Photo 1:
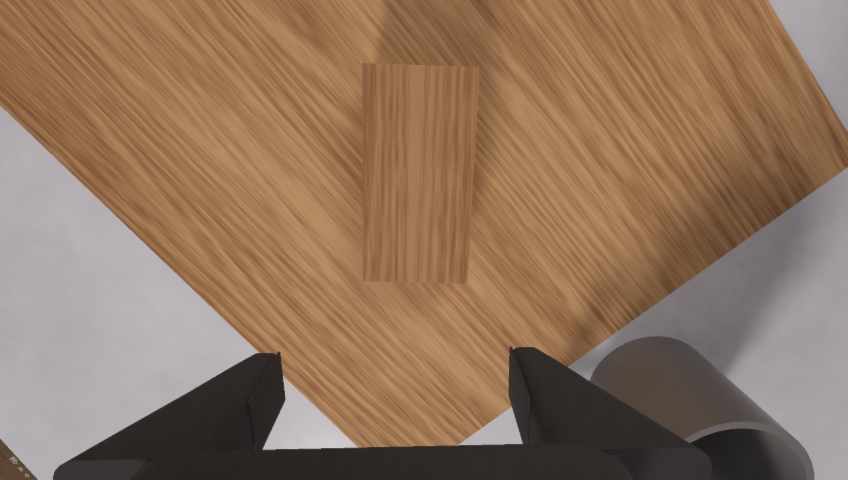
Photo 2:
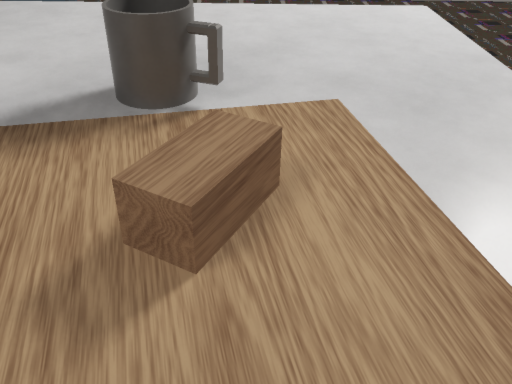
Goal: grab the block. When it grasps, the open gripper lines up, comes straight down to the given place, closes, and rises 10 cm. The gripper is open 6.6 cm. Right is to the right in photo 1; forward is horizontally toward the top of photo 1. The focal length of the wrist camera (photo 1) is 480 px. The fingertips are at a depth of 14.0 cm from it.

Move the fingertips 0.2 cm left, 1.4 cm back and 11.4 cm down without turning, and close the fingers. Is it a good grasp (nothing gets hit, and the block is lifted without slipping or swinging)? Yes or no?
No

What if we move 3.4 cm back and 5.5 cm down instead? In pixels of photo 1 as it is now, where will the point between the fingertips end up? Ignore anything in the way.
(404, 375)

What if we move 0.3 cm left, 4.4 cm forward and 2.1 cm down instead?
(387, 209)
